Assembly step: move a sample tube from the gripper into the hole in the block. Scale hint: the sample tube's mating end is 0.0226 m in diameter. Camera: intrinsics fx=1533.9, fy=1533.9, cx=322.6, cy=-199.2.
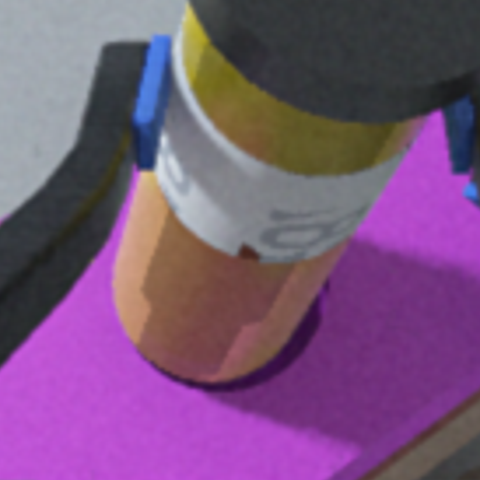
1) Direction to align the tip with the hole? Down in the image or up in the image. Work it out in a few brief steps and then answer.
Tip at [207, 284], hole at [222, 280]
Gap along the axis ≈ 2.7 mm
Pushed straight in, it lands at [208, 289]
Its miss has a component of 9.4 px down in the image
Scale that way ≈ 8.56 px/mm
Offset = 9.4 / 8.56 = 1.1 mm
=> up
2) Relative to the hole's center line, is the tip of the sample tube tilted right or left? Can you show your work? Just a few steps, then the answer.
Tip at [207, 284]
50 mm back along its center line: [283, 116]
If it were straight, that would be at [191, 164]
The difference has a component of 90.4 px right
At about 11.0 px/mm, that's 90.4 / 11.0 = 8.2 mm
Its top leans asin(8.2 / 50) = 9° that way, so its tip points left
=> left
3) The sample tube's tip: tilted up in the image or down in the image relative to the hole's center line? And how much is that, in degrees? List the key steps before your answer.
Tip at [207, 284]
50 mm back along its center line: [283, 116]
If it were straight, that would be at [191, 164]
The difference has a component of 52.5 px up in the image
At about 10.77 px/mm, that's 52.5 / 10.77 = 4.9 mm
Its top leans asin(4.9 / 50) = 6° that way, so its tip points down in the image
=> down, 6 degrees
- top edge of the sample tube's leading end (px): [209, 201]
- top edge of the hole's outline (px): [225, 175]
